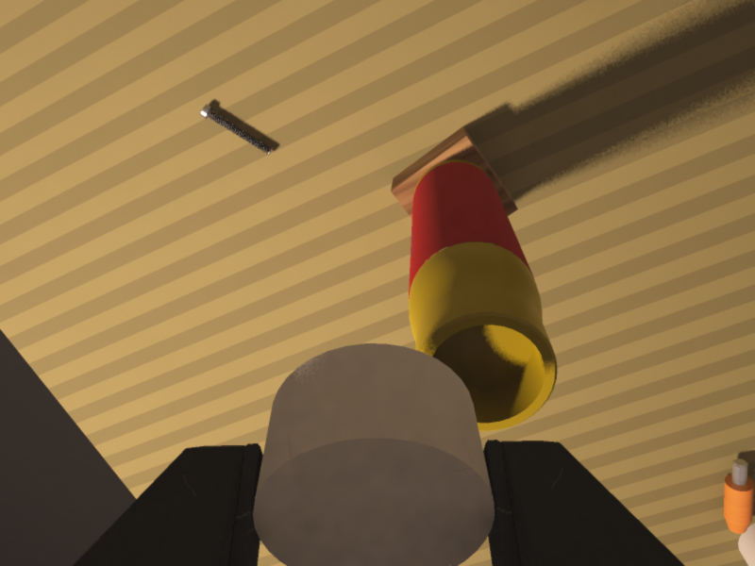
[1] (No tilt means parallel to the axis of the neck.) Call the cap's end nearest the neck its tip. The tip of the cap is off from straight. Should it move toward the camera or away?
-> away
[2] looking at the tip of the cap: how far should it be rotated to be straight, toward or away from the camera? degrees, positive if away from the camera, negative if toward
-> +9°
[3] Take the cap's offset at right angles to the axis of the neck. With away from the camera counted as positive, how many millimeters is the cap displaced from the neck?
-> -5 mm
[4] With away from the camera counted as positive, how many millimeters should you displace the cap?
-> 5 mm
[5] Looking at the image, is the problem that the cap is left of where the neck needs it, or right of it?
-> It's left of it.
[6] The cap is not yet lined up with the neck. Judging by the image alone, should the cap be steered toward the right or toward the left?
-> Toward the right
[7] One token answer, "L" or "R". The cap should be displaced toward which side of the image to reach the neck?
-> R
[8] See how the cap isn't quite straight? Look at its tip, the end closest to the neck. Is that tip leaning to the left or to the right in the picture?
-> Left
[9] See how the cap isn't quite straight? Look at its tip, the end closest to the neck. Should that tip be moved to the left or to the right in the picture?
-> Right
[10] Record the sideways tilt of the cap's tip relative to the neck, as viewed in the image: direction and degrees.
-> Left, 4°
